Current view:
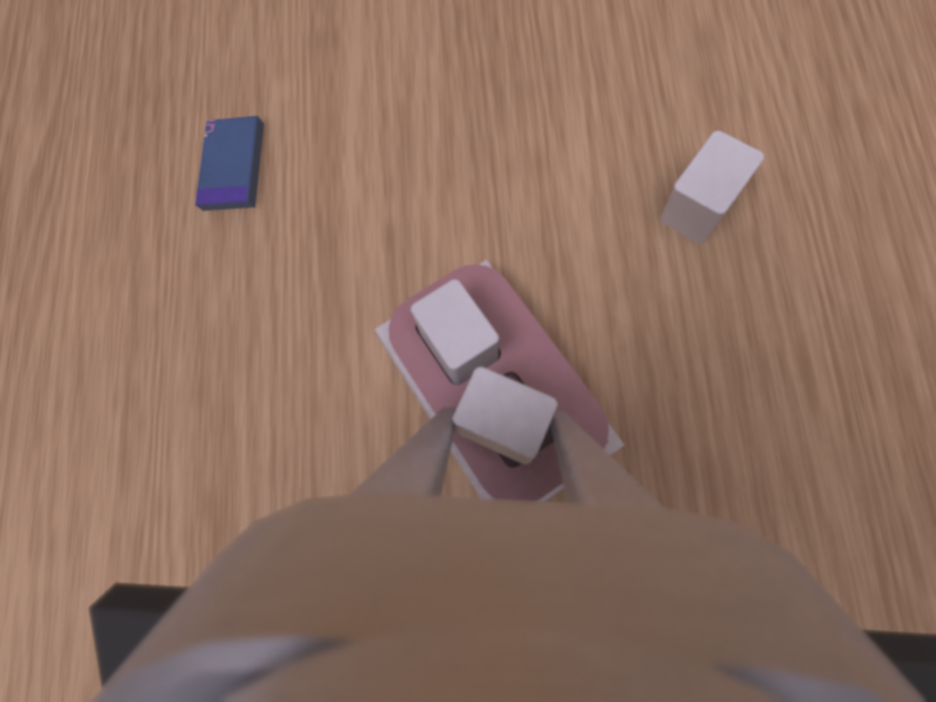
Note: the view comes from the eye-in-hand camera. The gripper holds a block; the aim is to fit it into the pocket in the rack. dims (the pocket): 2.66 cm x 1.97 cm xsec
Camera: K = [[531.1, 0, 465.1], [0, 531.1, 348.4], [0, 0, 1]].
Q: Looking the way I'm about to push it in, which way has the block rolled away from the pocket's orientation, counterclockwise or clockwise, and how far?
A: Counterclockwise, 32°.
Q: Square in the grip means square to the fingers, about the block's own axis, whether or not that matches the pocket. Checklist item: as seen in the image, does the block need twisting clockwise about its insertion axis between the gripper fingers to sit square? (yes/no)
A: No
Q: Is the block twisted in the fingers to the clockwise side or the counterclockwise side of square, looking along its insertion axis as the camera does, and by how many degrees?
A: the clockwise side, 22 degrees
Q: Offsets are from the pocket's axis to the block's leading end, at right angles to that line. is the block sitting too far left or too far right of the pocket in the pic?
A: too far left
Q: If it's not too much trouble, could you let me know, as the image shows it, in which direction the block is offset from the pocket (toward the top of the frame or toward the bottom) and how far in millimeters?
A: Toward the bottom of the frame, 1.9 mm
